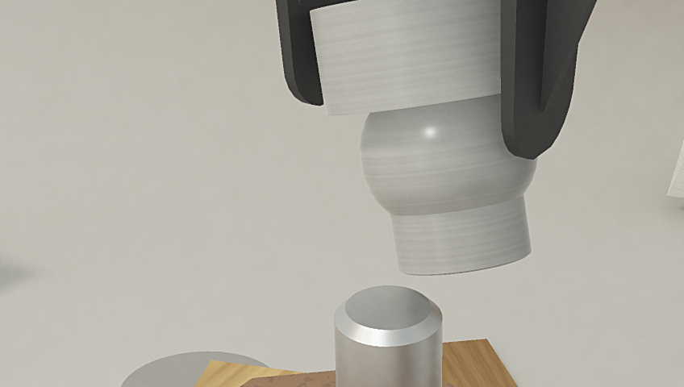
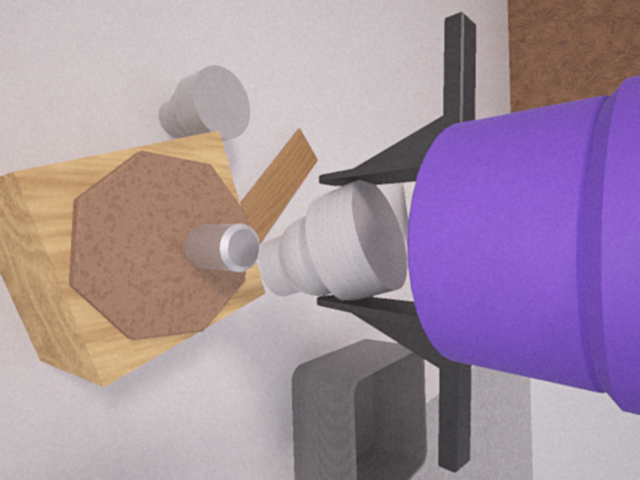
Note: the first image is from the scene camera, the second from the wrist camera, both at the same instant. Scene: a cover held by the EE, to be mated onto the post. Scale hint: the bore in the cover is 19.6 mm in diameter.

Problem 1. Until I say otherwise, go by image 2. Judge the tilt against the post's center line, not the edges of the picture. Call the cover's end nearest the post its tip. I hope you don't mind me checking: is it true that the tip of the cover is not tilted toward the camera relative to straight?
No

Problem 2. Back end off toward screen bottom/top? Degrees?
Toward screen top, 18°

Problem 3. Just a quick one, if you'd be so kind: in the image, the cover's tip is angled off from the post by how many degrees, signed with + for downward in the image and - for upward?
+18°

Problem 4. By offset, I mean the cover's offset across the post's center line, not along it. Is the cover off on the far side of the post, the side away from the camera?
Yes

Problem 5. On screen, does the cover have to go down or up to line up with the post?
Up

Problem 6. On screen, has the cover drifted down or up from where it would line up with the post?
Down
